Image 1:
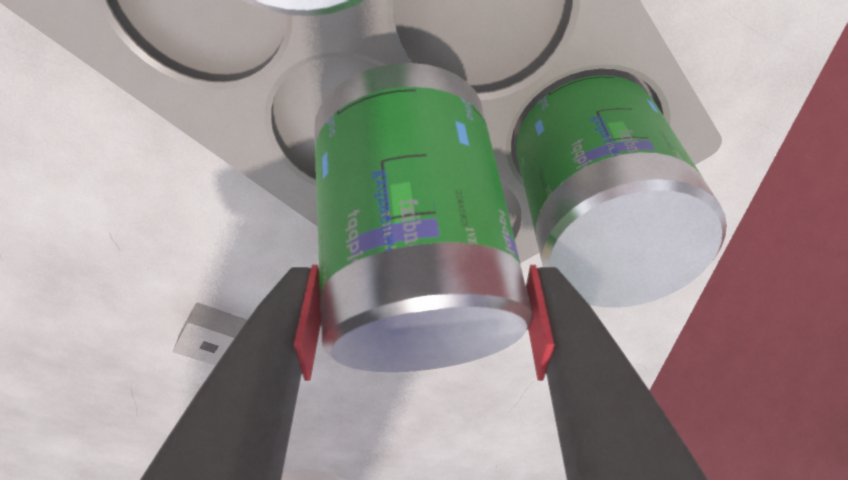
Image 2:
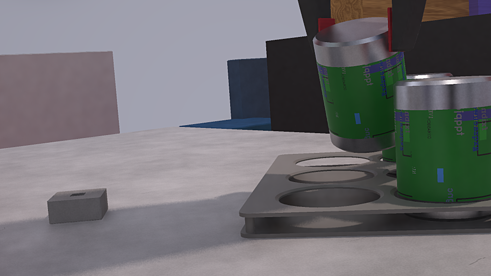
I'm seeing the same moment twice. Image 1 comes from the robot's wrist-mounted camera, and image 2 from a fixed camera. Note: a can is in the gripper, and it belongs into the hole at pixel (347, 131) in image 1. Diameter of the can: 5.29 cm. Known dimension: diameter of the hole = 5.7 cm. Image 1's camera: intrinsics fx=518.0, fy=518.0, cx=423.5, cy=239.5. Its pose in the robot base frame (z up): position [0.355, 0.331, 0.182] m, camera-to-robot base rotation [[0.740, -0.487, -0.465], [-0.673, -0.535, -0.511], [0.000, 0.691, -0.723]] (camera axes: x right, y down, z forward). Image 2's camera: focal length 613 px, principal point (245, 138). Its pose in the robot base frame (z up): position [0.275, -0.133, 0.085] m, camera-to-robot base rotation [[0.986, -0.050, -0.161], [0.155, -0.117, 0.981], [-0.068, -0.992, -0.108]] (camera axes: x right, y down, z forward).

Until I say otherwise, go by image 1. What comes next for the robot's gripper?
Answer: Swing the can's rear end 10.4° left and 16.0° to the near side, pivoting on its leading end. Move the can 17 mm left and 22 mm to the far side. Then slide it straight in.
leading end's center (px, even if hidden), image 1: (399, 124)
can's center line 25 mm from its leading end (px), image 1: (408, 189)
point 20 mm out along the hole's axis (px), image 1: (341, 162)
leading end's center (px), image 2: (371, 135)
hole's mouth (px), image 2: (330, 175)
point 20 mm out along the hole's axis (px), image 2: (329, 145)
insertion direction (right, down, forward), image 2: [0.07, 0.99, 0.11]
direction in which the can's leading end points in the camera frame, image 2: [0.22, 0.90, 0.39]
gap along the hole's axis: 25 mm
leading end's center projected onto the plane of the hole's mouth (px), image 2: (373, 173)
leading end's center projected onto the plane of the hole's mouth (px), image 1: (402, 86)
